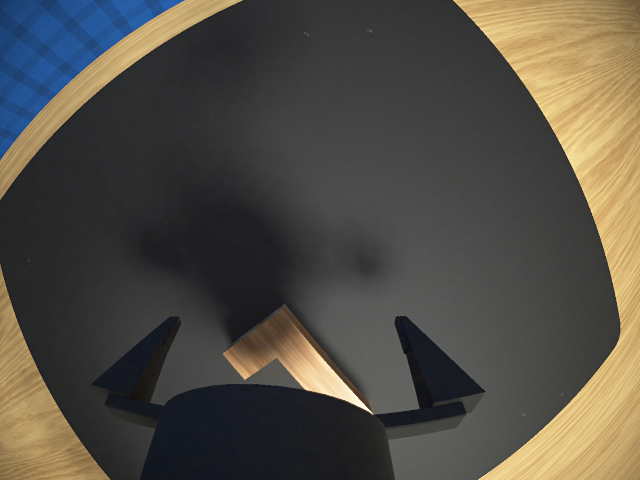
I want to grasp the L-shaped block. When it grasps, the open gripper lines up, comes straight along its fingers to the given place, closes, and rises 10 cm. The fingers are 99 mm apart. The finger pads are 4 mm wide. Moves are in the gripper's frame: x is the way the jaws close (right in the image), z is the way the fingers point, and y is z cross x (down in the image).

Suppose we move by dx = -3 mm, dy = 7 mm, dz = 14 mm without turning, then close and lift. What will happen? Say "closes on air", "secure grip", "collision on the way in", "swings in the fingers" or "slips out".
slips out

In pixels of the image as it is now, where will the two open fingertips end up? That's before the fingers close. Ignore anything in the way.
(188, 310) and (380, 310)
